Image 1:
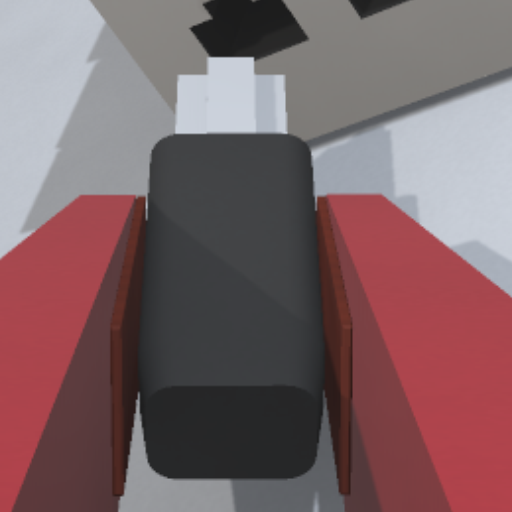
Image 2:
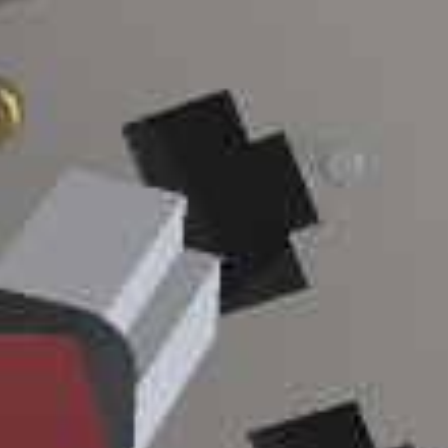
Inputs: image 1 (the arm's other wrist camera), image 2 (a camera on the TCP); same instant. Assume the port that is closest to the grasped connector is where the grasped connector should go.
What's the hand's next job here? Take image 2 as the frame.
Tilt the grasped connector's rear end 2 degrees left and 13 degrees up in the image, pivoting on its tip. Twist it 32 degrees counterclockwise, as seen from its rear end. Shift the grasped connector 0.7 mm right. Then slide it straight in.
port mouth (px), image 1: (248, 33)
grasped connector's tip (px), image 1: (231, 98)
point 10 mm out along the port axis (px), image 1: (230, 85)
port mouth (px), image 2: (214, 206)
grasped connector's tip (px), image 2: (123, 270)
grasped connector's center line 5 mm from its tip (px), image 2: (90, 318)
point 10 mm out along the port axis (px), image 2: (145, 259)
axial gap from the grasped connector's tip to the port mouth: 11.3 mm
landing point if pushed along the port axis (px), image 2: (202, 210)
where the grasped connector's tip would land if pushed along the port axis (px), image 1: (252, 38)
